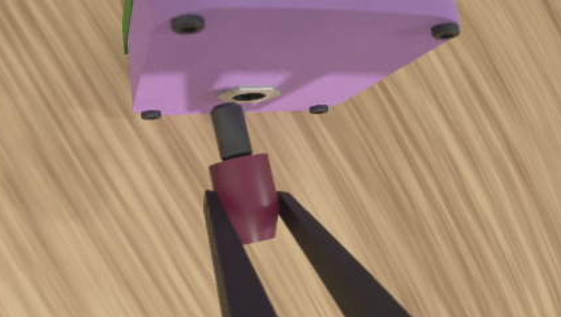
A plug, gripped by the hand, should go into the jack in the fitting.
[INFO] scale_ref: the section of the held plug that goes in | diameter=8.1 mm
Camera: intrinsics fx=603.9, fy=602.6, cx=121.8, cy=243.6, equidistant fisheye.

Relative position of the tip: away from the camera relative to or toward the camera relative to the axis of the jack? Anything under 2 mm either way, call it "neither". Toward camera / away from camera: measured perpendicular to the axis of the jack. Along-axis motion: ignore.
toward
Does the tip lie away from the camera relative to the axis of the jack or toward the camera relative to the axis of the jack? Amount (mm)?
toward, 7 mm
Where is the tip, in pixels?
[224, 105]
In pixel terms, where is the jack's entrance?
[249, 96]
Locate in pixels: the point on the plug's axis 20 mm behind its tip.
[243, 184]
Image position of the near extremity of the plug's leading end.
[224, 102]
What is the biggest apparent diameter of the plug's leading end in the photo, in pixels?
23 px
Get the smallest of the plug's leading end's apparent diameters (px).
4 px
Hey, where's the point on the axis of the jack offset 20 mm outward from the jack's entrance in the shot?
[256, 173]
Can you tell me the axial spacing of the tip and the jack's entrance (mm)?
3 mm
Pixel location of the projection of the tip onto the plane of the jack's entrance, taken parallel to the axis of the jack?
[223, 92]
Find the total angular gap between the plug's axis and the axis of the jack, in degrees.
8.3°
